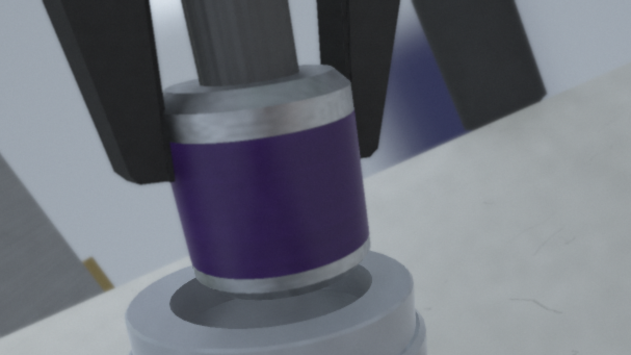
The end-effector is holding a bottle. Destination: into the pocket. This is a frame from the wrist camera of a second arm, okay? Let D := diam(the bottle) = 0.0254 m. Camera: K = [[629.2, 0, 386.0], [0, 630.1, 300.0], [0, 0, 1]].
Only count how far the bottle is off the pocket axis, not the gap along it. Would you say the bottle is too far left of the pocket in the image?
No

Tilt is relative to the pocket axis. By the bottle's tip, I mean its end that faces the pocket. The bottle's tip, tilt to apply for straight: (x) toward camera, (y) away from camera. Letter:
x

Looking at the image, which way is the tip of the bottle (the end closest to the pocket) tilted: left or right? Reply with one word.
right

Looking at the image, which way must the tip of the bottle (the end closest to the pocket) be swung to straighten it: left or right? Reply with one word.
left

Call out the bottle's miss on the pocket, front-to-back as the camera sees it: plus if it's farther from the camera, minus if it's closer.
-1.4 mm

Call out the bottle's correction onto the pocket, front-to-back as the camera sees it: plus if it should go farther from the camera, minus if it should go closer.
+1.4 mm
